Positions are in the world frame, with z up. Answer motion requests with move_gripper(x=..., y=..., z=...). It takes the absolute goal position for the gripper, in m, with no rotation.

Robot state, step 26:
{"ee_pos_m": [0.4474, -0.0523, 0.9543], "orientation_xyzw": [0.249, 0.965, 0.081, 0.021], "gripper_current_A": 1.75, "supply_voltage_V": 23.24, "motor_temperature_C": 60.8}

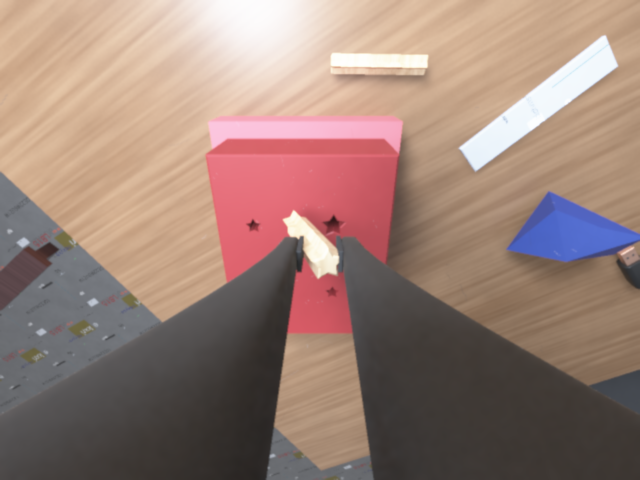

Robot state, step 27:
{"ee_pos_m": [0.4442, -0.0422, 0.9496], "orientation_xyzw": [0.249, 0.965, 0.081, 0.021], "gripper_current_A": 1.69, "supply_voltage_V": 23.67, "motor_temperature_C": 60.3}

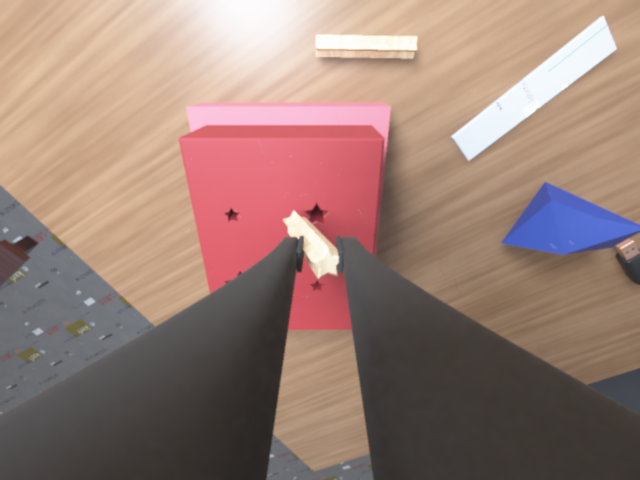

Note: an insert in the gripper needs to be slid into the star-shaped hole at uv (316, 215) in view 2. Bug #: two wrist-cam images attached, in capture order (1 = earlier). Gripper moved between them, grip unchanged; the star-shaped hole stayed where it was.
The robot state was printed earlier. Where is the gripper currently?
[0.4442, -0.0422, 0.9496]
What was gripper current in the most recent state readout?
1.69 A
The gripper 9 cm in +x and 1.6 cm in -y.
move_gripper(x=0.5342, y=-0.0582, z=0.9496)
